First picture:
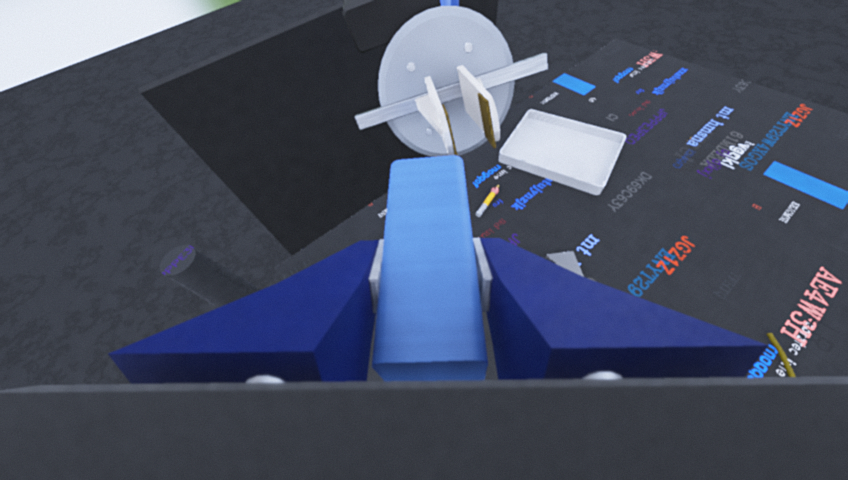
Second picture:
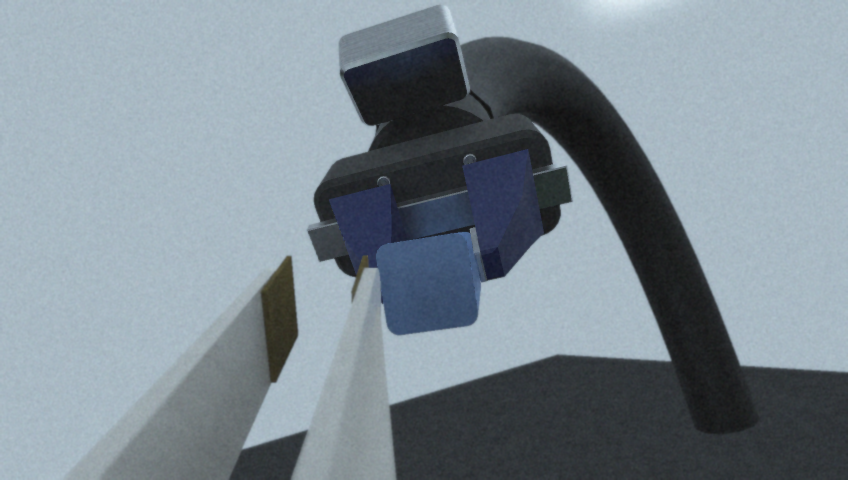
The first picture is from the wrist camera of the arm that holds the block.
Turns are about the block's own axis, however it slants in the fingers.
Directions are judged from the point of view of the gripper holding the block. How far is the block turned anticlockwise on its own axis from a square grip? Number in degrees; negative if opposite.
4
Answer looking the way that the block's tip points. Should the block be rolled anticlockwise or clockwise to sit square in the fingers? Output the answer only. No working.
clockwise
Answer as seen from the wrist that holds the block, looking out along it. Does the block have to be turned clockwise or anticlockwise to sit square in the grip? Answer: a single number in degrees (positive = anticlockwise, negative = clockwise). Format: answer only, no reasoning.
-4
